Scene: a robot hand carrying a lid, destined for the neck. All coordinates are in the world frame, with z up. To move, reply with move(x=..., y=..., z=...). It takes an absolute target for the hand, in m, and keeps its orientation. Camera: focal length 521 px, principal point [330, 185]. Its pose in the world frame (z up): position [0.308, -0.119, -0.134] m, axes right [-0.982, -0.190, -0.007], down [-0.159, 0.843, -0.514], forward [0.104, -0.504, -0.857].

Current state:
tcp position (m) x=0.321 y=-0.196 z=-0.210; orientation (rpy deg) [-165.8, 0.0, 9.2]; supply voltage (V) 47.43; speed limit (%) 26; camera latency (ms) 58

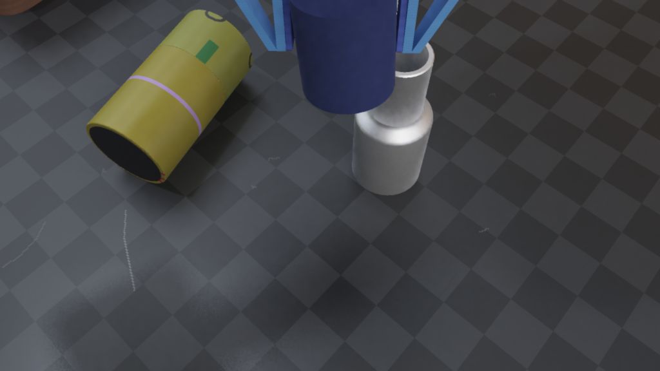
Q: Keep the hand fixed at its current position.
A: move(x=0.321, y=-0.196, z=-0.210)

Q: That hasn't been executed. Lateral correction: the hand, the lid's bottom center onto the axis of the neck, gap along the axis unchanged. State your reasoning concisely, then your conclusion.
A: Now at x=0.321 y=-0.196 z=-0.210
Move by x=-0.010 y=-0.014 z=0.000
x: 0.321 - 0.010 = 0.311
y: -0.196 - 0.014 = -0.210
z: -0.210 + 0.000 = -0.210
So: move(x=0.311, y=-0.210, z=-0.210)
